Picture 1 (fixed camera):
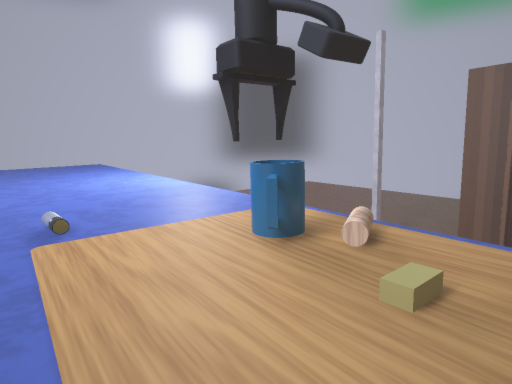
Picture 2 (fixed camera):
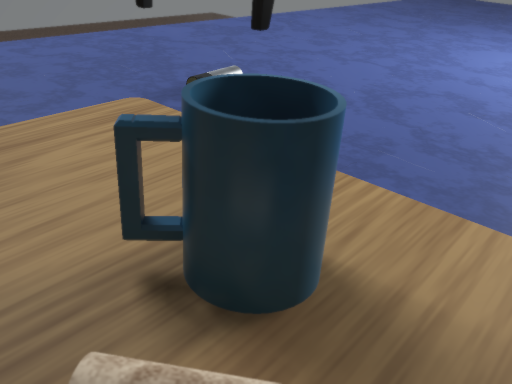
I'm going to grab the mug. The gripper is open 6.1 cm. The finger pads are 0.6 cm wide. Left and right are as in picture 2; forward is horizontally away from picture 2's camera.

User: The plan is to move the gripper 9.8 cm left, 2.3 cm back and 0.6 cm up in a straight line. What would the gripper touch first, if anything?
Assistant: Nothing
